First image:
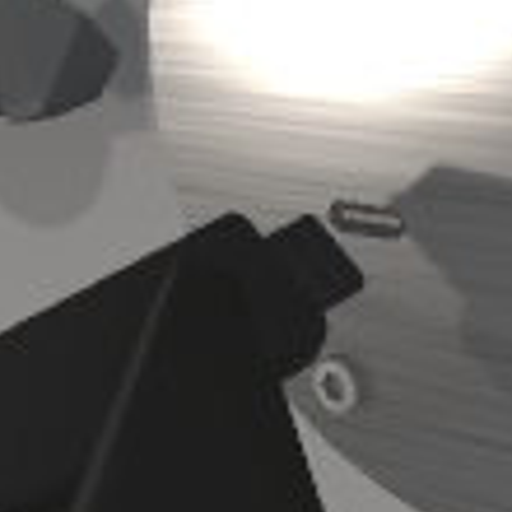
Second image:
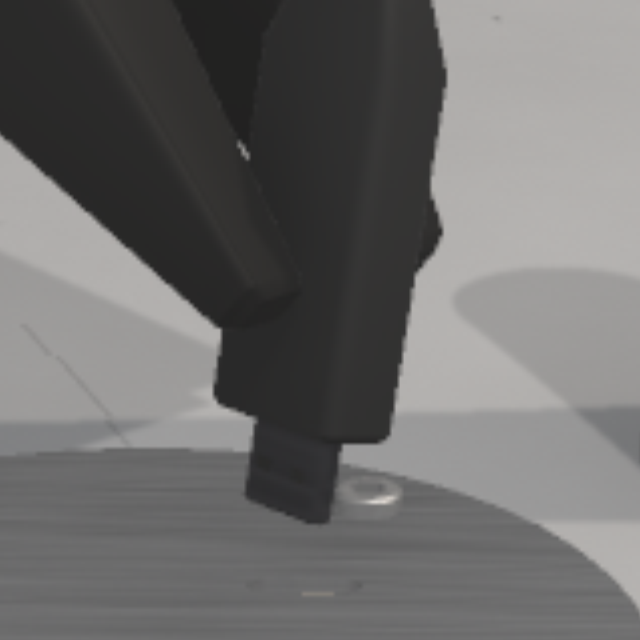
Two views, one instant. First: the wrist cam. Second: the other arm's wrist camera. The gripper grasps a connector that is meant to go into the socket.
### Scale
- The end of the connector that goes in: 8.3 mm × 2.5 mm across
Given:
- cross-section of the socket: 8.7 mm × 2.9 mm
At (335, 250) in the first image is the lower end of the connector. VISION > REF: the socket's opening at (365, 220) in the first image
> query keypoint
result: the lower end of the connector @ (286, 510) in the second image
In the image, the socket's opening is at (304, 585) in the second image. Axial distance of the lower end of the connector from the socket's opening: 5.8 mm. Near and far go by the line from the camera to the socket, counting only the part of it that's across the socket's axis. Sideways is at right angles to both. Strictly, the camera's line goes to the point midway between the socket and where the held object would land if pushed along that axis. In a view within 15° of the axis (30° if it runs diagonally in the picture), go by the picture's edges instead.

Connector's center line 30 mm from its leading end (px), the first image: (45, 415)
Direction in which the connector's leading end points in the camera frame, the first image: [0.74, -0.31, 0.59]
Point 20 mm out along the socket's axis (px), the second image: (297, 339)
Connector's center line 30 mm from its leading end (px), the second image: (345, 119)
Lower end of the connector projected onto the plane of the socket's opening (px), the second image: (288, 579)
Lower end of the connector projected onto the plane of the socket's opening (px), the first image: (377, 233)

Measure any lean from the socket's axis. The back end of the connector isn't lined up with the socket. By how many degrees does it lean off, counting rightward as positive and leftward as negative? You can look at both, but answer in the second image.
+10°

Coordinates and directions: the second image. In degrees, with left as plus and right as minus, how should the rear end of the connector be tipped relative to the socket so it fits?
+10°

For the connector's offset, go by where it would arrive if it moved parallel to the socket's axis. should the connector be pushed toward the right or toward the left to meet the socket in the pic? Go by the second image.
toward the right

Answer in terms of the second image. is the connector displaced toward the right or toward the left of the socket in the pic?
toward the left

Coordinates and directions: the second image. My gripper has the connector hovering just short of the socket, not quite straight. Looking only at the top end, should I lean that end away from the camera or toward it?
Toward the camera.

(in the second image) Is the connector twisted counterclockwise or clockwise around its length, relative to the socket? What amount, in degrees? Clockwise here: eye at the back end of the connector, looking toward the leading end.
Clockwise, 43°

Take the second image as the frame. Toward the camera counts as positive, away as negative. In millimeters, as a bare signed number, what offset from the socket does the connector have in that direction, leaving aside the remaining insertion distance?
-1.1

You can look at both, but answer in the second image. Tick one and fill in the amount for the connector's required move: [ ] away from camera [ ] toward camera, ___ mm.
Toward camera, 1.1 mm
